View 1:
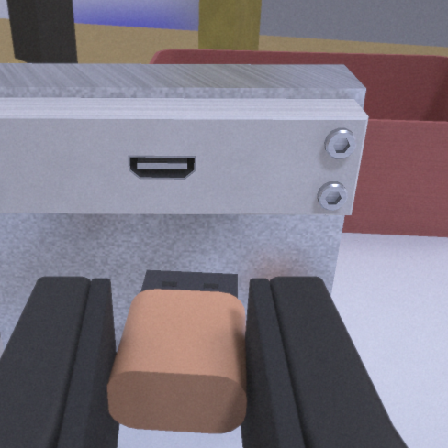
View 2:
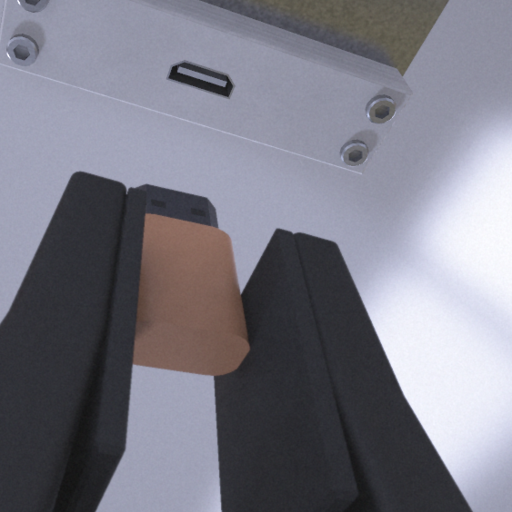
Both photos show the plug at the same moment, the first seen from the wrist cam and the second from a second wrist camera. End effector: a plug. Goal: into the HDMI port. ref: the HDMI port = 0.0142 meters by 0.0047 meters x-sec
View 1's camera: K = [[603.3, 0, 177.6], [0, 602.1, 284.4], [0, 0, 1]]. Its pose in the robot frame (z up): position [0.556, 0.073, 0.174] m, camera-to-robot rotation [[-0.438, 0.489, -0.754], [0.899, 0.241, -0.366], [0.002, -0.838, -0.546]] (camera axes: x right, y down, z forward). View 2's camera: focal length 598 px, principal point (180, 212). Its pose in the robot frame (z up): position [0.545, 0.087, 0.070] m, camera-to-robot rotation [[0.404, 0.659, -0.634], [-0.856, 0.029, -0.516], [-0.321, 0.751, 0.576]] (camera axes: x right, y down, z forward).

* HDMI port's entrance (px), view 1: (162, 167)
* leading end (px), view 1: (191, 283)
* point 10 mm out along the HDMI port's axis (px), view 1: (160, 185)
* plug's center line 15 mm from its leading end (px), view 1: (184, 339)
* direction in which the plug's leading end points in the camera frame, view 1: [0.09, -0.50, 0.86]
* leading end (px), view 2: (172, 200)
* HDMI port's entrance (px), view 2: (202, 78)
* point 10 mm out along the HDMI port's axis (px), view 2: (203, 99)
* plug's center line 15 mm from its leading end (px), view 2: (177, 271)
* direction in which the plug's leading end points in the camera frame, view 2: [-0.05, -0.66, 0.75]
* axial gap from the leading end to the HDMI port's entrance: 48 mm
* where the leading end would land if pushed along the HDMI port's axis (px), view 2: (176, 71)
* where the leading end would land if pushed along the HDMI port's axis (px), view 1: (189, 166)
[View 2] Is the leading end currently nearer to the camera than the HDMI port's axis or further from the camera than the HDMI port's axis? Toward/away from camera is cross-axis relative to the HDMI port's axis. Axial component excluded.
nearer
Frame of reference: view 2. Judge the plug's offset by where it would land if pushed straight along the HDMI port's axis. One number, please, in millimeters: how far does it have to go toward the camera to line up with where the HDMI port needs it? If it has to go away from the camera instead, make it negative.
-2 mm
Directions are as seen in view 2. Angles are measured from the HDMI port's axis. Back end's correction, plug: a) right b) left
b
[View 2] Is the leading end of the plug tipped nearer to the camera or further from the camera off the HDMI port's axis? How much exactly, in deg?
4° nearer
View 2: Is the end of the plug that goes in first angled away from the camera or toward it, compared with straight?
toward
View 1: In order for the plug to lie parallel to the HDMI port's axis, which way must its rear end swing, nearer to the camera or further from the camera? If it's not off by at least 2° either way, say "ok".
further
